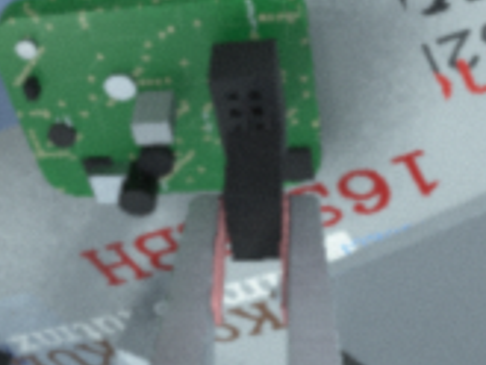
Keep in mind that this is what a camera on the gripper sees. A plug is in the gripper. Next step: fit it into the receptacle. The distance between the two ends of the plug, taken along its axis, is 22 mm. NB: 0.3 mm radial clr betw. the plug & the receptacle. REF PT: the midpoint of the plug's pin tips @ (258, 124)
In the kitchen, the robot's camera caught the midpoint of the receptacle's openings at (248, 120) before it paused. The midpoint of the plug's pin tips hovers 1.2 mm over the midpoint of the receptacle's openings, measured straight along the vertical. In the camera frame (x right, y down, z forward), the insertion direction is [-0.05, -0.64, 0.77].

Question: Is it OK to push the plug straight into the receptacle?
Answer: No. Roll the plug 5° counterclockwise, as seen from its rear end. Move the plug 1.7 mm left. Then slide it straight in.

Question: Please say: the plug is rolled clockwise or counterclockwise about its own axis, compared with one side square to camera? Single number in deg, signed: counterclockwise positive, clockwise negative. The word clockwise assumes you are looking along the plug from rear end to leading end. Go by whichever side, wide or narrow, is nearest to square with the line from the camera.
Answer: 5
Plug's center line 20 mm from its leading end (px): (255, 220)
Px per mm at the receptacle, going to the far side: 4.5
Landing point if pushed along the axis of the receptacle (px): (259, 119)
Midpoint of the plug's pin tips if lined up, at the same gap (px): (248, 125)
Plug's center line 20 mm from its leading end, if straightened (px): (254, 220)
